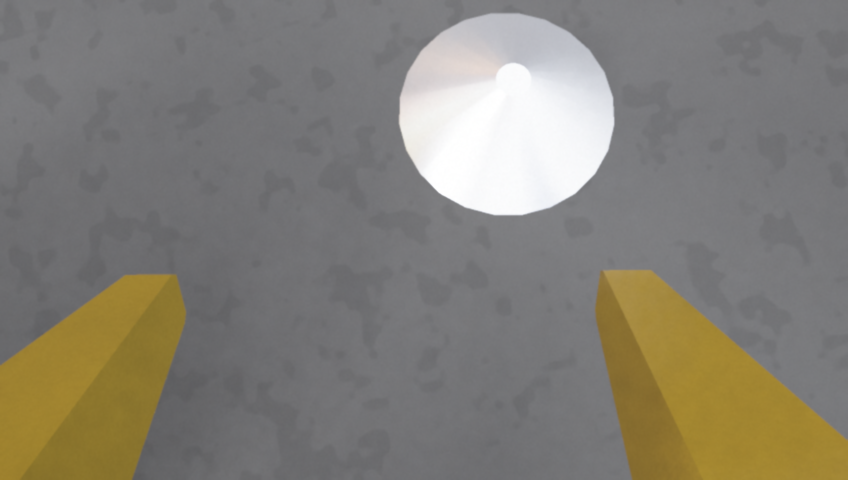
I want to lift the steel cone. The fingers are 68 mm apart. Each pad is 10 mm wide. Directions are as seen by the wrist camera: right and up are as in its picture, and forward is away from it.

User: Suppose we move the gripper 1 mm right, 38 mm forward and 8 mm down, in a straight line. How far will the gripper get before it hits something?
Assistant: All the way
